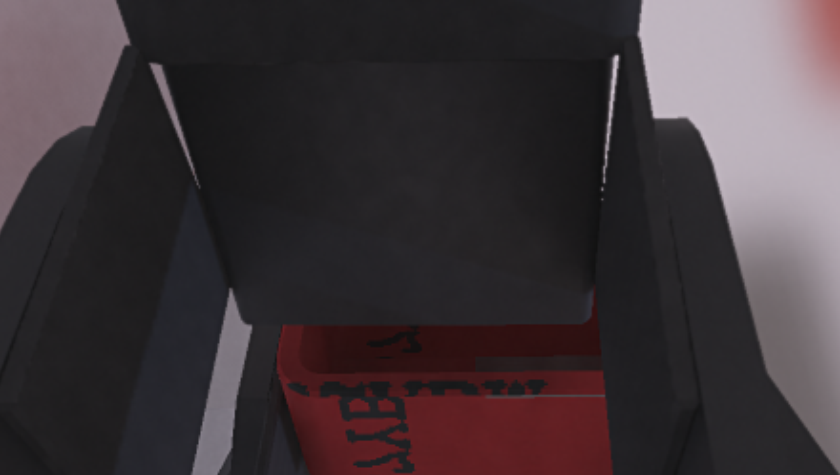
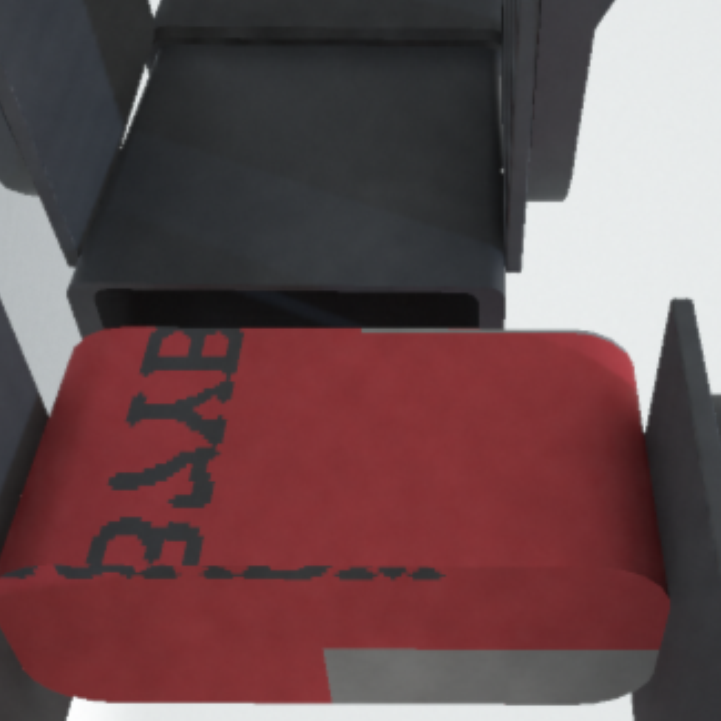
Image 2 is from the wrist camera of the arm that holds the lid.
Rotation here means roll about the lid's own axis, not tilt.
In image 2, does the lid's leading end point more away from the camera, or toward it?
away

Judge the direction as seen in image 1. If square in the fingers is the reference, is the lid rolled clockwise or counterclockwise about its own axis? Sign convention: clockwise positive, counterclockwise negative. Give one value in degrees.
0
